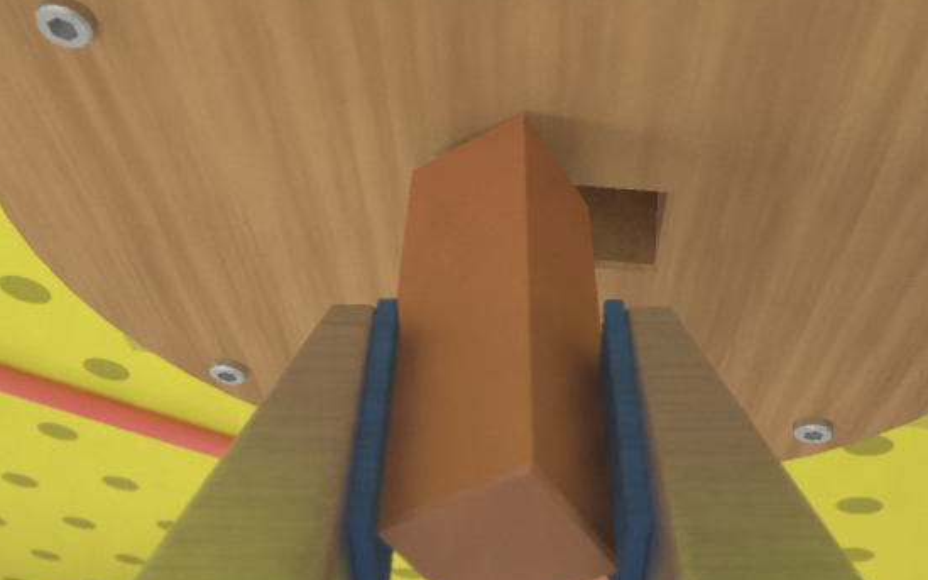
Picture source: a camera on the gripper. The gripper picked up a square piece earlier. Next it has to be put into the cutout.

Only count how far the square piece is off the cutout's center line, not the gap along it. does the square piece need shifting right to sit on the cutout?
yes
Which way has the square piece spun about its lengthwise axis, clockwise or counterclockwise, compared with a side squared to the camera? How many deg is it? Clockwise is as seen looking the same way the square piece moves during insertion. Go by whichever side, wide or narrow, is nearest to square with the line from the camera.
32° counterclockwise
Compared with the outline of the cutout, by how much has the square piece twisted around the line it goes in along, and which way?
Anticlockwise, 32°.
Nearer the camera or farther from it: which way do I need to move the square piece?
Farther from it.
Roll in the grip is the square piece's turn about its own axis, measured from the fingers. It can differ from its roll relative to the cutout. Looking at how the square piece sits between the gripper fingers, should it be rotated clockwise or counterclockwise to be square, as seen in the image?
Clockwise
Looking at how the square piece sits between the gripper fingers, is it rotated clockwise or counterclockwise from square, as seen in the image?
Counterclockwise
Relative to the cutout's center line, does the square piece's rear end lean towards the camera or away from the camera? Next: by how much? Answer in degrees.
18° towards
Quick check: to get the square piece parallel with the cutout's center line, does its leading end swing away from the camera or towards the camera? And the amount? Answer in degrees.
18° towards
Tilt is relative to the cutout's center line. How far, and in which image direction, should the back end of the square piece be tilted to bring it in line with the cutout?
6° to the left
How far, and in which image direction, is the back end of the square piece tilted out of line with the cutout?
6° to the right
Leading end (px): x=501, y=186
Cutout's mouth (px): x=597, y=229
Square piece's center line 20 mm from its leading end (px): x=500, y=322
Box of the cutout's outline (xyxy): [534, 185, 668, 269]
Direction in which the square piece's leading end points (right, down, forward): [0.01, -0.62, 0.78]
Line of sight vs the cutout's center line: 54°
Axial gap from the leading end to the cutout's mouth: 2.8 mm
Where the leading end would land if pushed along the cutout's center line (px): x=504, y=164
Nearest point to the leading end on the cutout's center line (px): x=595, y=251
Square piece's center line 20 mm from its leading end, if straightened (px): x=474, y=365
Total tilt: 19°
